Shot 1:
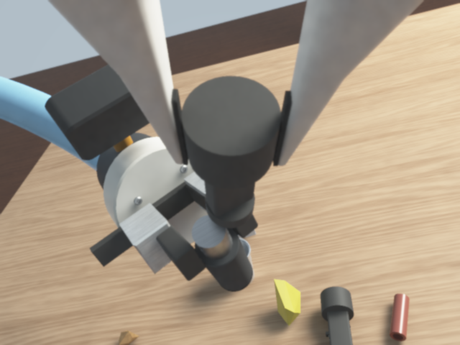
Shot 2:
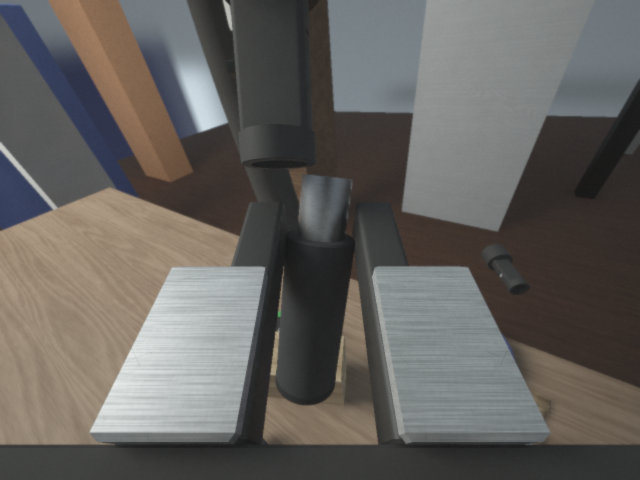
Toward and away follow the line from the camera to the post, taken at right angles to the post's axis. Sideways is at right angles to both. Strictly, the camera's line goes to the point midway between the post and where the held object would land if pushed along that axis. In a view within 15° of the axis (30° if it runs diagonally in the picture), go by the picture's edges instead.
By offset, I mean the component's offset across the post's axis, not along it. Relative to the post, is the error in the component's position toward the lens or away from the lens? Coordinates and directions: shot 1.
Away from the lens

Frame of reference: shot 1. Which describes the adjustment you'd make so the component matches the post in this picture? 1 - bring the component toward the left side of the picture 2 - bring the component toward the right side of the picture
1

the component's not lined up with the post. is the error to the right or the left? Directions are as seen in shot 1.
to the right

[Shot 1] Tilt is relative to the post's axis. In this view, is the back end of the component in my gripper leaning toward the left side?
No

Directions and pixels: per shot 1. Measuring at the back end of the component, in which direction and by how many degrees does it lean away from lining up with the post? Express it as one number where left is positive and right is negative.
-9°

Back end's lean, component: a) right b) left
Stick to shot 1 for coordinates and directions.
a
